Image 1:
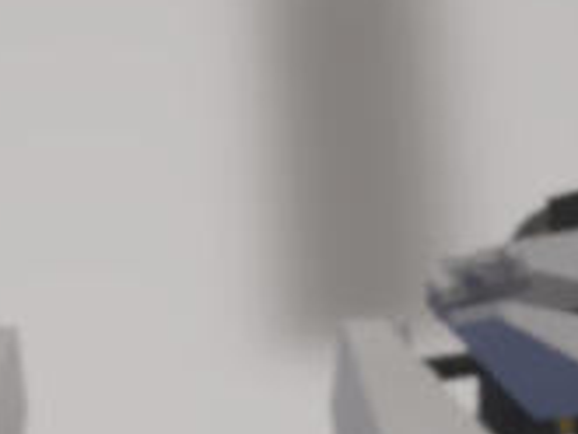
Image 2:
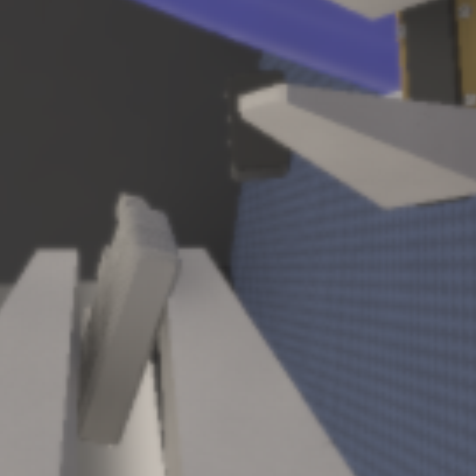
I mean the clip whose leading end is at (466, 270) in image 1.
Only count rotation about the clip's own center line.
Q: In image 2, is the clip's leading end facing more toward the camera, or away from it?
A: away
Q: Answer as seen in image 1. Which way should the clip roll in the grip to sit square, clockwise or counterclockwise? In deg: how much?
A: clockwise, 17°
